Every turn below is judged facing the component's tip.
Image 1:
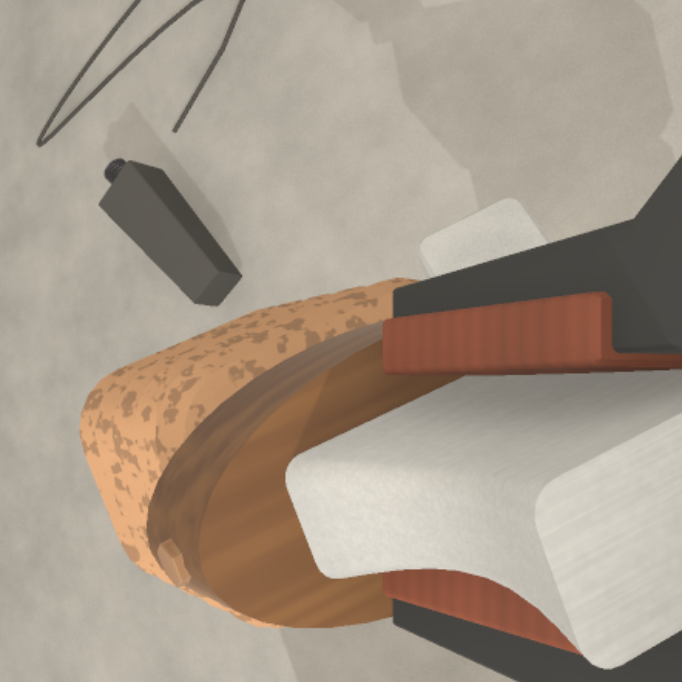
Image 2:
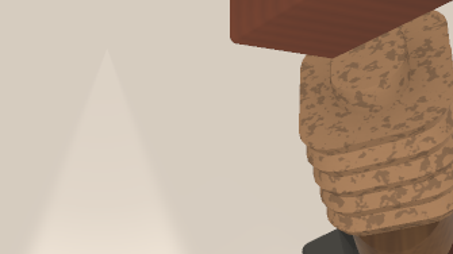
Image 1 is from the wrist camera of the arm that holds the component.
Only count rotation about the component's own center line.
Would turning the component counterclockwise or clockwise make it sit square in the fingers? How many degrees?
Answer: 23 degrees counterclockwise
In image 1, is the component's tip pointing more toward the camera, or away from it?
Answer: Away
